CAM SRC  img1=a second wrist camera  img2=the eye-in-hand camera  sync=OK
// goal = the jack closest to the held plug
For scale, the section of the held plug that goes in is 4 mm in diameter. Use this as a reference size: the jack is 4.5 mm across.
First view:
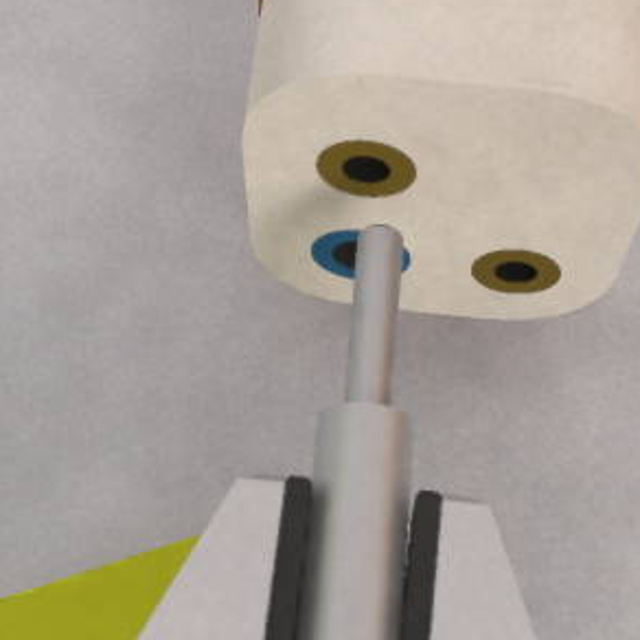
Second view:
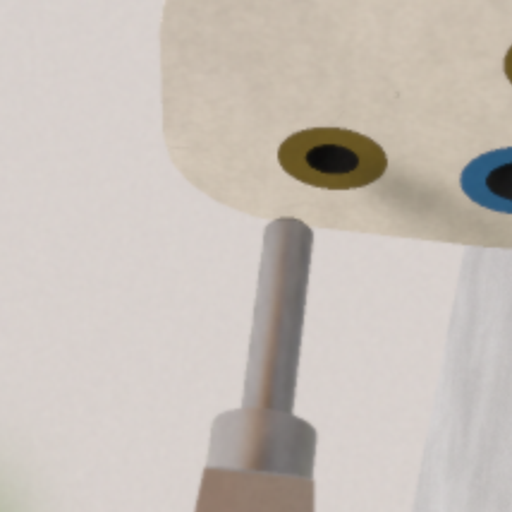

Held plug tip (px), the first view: (381, 232)
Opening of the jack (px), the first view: (366, 169)
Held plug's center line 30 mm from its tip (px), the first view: (354, 561)
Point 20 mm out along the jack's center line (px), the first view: (344, 368)
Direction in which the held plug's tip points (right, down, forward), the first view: [0.07, -0.93, 0.36]
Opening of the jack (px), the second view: (332, 159)
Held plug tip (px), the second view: (289, 226)
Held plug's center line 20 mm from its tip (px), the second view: (261, 454)
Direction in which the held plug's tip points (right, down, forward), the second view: [0.11, -0.92, 0.38]
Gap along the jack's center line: 8 mm
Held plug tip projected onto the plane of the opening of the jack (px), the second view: (299, 141)
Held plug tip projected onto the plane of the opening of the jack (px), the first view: (389, 153)
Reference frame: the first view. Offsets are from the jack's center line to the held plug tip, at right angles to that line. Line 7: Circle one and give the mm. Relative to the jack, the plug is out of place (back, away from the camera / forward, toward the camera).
Forward, toward the camera, 3 mm
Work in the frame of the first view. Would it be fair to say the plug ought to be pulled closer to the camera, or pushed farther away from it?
pushed
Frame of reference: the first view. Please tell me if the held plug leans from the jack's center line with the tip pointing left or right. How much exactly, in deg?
Left, 1 deg
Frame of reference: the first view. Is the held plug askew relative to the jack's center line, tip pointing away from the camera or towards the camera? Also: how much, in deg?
Away, 1 deg
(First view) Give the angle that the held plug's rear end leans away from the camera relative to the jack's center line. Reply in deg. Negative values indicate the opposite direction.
-1
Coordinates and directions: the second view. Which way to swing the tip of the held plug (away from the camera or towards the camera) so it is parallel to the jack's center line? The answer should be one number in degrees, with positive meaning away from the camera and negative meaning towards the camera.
-1
